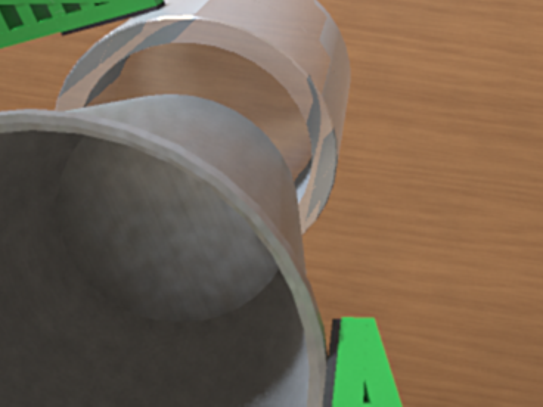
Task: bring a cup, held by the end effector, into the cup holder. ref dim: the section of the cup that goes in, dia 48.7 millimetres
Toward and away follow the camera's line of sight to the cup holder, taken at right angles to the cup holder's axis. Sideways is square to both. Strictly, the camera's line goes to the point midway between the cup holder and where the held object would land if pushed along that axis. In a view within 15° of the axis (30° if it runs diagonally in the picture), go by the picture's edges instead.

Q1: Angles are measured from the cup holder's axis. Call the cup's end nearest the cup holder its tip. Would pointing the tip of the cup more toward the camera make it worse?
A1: No

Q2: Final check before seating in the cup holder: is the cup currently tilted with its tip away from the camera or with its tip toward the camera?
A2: It is tilted with its tip 9° away from the camera.

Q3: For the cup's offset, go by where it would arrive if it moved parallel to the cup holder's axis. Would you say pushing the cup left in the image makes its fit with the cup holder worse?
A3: No

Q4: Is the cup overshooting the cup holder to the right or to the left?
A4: right

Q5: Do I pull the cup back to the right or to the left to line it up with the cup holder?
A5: left

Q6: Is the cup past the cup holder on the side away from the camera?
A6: Yes

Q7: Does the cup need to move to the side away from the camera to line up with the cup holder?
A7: No

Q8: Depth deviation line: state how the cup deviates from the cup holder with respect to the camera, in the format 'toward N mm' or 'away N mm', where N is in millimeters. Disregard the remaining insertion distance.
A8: away 2.5 mm
